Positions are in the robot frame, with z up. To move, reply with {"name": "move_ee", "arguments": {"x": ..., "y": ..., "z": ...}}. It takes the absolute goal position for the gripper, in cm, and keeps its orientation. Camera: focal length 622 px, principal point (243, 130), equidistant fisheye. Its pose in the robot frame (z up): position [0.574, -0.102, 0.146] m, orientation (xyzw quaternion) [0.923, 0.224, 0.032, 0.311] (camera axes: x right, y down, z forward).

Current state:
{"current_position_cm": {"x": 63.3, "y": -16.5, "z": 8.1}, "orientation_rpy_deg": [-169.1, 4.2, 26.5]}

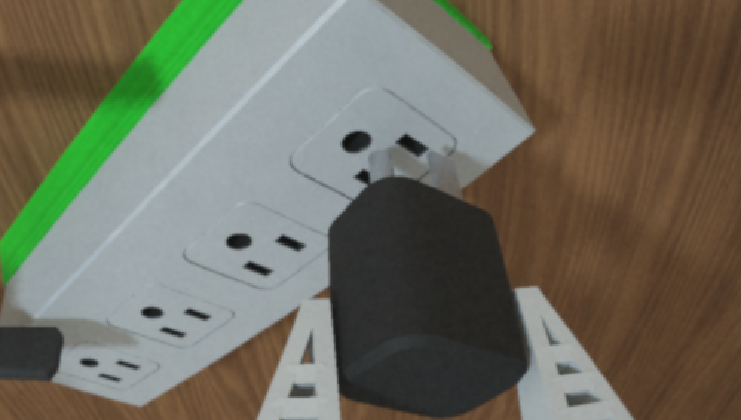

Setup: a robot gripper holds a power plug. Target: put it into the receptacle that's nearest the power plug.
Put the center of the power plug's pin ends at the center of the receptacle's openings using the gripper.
{"name": "move_ee", "arguments": {"x": 62.8, "y": -16.8, "z": 7.7}}
